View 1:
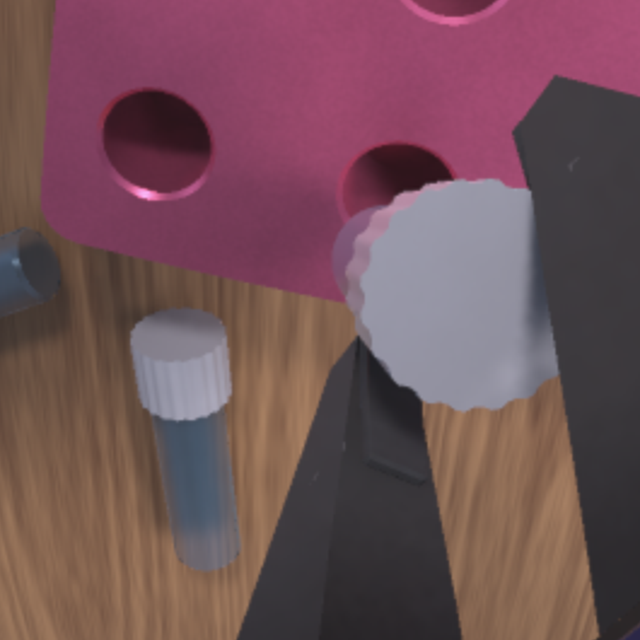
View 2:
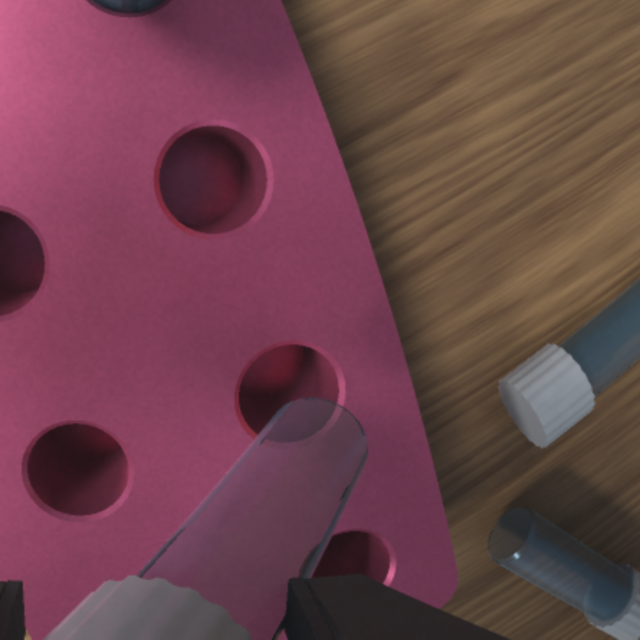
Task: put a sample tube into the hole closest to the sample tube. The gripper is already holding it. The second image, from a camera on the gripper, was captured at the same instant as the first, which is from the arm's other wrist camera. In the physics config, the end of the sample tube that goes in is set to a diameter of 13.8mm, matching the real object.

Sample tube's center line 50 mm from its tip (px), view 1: (461, 289)
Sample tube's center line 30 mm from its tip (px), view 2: (232, 574)
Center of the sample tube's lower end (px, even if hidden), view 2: (318, 443)
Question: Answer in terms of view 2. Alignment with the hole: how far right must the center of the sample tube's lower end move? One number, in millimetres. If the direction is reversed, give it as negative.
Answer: 0
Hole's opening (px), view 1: (398, 197)
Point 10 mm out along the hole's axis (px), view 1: (395, 233)
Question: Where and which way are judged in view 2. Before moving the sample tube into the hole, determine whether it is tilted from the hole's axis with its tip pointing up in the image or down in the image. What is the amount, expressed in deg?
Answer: Up, 6 deg
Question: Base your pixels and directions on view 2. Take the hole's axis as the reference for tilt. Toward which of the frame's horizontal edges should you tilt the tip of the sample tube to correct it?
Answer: Toward the bottom edge
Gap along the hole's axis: 18 mm
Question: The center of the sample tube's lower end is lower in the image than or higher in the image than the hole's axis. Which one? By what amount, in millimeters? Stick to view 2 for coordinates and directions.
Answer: Lower, 1 mm
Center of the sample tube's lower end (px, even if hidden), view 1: (386, 260)
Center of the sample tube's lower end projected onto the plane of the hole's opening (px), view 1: (393, 193)
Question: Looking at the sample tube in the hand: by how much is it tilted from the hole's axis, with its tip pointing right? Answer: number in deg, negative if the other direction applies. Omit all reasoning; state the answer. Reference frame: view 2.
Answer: 29
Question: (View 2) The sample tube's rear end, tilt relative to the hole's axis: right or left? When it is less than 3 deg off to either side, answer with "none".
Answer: Left
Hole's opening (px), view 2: (290, 396)
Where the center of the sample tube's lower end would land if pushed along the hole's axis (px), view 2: (289, 402)
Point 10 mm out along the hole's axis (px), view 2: (305, 416)
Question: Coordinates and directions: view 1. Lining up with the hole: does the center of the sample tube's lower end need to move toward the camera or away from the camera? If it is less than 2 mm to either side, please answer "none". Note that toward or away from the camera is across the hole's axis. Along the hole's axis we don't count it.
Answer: none
